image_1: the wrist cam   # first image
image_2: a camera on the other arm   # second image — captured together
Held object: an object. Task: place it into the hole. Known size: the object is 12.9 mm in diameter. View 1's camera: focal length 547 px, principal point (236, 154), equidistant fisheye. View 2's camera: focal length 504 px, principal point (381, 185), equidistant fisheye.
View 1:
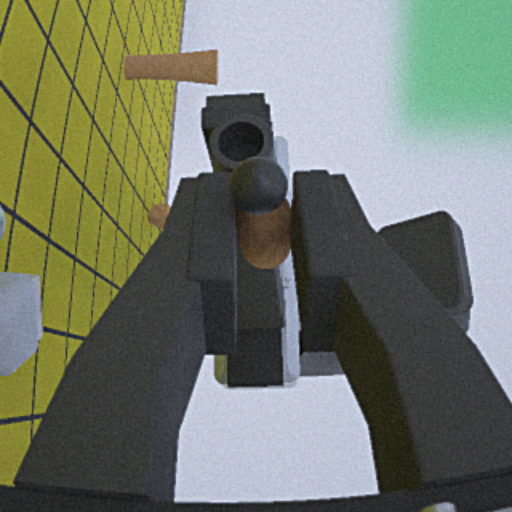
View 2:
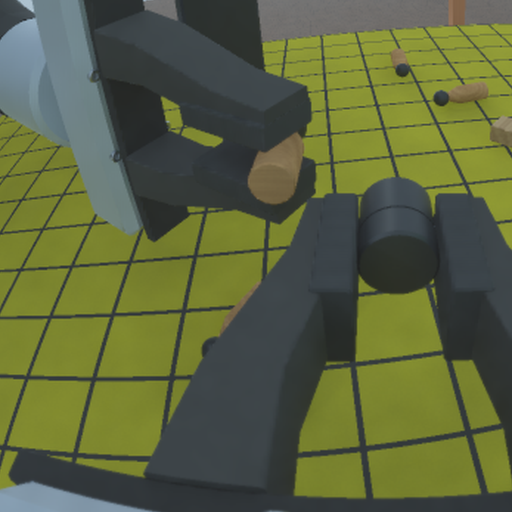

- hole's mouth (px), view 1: (241, 141)
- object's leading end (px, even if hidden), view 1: (266, 245)
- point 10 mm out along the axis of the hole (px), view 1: (237, 122)
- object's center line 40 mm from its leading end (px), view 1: (257, 177)
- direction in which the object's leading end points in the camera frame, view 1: [0.09, 0.47, 0.88]
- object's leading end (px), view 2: (271, 184)
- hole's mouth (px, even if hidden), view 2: (395, 207)
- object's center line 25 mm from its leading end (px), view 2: (284, 142)
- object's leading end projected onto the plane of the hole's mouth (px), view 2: (270, 187)
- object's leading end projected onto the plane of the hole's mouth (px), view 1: (266, 247)
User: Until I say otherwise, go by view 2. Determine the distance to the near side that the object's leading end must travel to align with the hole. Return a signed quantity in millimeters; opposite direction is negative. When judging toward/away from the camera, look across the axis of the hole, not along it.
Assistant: -0.8
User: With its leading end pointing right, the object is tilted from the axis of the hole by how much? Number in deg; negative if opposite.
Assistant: 1
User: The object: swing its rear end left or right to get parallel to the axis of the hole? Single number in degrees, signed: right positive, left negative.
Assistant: 1
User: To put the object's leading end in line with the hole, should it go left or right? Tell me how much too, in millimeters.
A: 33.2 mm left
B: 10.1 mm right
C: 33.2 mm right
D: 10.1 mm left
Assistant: C
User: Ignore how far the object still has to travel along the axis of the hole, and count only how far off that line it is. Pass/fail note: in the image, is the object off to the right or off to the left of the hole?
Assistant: Off to the left
